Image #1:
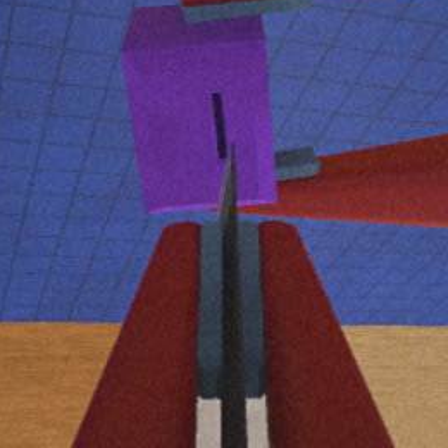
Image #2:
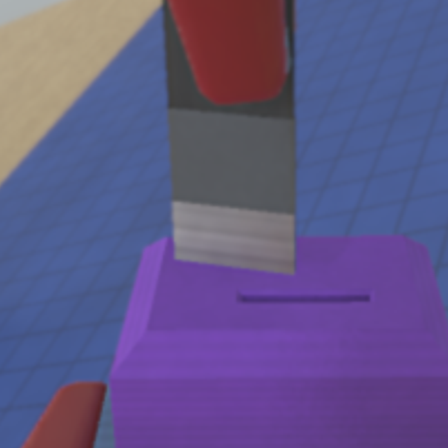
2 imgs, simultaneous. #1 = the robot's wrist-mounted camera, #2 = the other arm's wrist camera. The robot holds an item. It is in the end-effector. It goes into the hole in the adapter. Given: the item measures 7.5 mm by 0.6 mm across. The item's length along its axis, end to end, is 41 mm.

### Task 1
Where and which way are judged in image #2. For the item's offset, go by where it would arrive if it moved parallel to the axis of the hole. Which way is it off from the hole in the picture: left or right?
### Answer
Left

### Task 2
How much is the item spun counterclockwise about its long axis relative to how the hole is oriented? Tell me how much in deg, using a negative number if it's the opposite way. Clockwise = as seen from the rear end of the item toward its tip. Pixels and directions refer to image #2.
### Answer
-15

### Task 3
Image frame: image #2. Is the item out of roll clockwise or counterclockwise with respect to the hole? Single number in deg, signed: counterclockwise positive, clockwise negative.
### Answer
-15

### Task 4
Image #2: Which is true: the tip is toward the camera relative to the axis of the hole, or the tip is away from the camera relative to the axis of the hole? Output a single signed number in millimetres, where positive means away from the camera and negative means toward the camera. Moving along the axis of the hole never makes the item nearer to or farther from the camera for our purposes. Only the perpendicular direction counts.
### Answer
-0.2

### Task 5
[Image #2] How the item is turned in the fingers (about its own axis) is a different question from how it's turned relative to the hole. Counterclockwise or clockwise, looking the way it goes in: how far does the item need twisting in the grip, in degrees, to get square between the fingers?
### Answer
counterclockwise, 11 degrees
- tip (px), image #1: (226, 173)
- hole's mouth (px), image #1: (219, 127)
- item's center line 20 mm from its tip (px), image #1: (229, 305)
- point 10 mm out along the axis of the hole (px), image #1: (220, 177)
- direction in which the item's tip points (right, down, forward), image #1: [-0.02, -0.36, 0.93]
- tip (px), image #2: (235, 264)
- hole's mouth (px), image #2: (306, 295)
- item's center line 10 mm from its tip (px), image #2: (230, 112)
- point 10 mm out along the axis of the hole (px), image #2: (306, 148)
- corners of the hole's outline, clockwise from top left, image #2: (241, 291), (369, 290), (371, 299), (241, 300)
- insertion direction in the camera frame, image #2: [0.00, 0.92, 0.39]
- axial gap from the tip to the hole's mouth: 2.4 mm
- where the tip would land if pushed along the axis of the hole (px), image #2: (236, 298)
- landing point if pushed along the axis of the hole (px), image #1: (225, 162)

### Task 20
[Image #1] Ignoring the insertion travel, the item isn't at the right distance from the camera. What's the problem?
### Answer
It's too far from the camera.

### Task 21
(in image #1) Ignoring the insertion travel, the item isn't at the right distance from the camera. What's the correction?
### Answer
Bring it closer to the camera.
